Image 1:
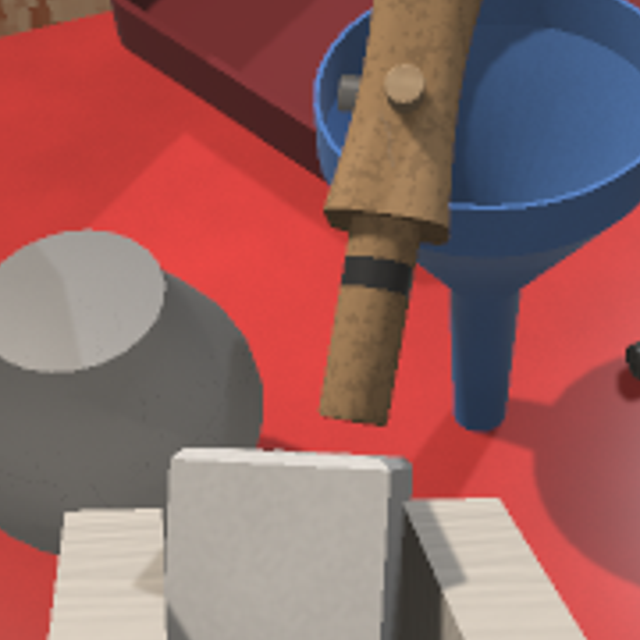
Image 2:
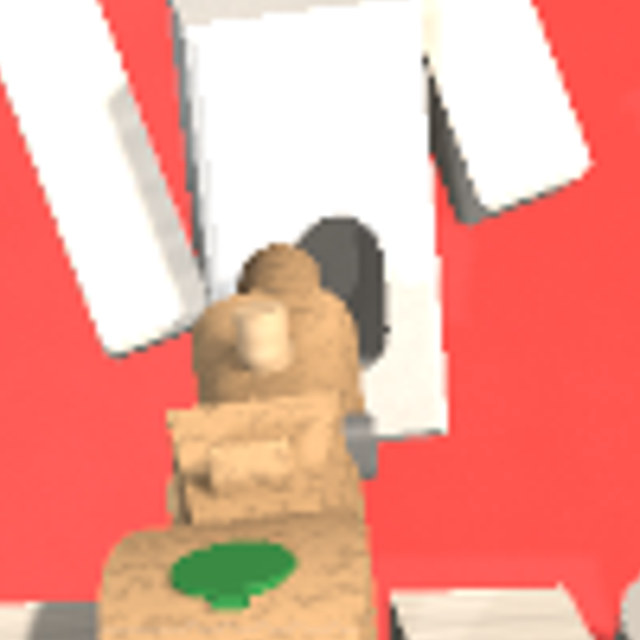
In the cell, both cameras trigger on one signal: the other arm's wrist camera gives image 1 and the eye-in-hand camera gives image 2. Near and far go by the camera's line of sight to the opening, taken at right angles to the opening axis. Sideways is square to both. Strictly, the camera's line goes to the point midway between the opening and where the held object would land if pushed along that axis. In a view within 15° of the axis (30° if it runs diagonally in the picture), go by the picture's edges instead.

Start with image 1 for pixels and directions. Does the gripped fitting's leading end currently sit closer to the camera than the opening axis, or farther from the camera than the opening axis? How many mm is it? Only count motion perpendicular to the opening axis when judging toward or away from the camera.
Closer, 0.3 mm

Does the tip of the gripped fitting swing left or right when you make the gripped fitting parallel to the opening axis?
Right

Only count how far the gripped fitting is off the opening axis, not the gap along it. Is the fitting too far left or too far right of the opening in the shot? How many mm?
Right, 4.7 mm

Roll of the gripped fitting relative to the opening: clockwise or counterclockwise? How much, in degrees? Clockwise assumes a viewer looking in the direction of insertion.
Counterclockwise, 2°
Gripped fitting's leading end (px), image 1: [352, 421]
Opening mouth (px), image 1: [300, 452]
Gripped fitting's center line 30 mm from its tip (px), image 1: [410, 94]
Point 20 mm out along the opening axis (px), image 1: [312, 235]
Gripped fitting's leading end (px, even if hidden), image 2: [283, 318]
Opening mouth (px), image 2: [340, 296]
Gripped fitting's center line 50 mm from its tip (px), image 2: [270, 581]
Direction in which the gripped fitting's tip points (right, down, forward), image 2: [0.12, -0.39, 0.91]
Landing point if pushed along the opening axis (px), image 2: [279, 306]
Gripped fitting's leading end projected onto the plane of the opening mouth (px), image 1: [351, 454]

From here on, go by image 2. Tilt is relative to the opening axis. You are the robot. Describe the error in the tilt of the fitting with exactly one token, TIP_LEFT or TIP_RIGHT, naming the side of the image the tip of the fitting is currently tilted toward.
TIP_RIGHT
